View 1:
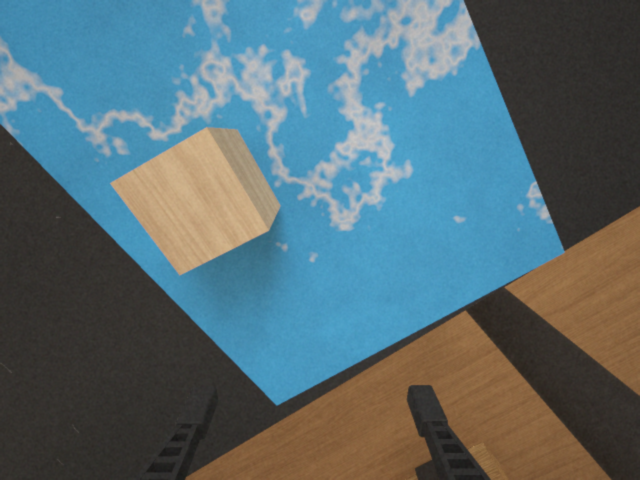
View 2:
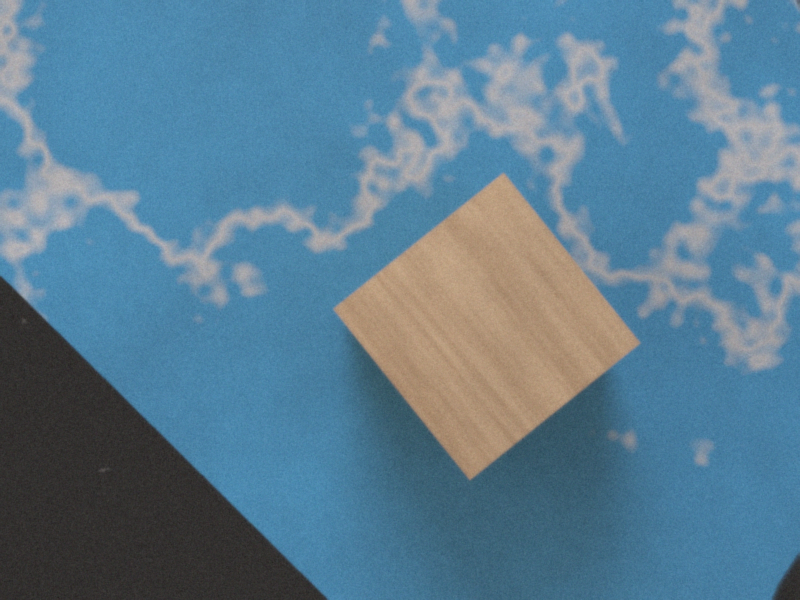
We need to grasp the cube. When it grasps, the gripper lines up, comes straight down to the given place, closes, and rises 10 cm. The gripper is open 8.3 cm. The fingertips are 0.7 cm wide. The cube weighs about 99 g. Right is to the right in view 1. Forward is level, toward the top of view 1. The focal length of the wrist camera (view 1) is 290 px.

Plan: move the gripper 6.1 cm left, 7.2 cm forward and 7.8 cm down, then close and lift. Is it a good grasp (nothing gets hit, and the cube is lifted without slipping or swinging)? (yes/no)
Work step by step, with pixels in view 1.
Open fingertips: (142, 194) and (280, 195)
Their height above the table: 2.1 cm
Way in: clear.
The fingers overlap it by 3.4 cm from their tips.
Width at the pads: 6.4 cm
Once gripped, the pads press on it about 25° from head-on.
Weight: about 99 g
Center of mass: (210, 196), 0.1 cm horizontally from the middle of where it's gripped
The pads can hold that.
Answer: yes
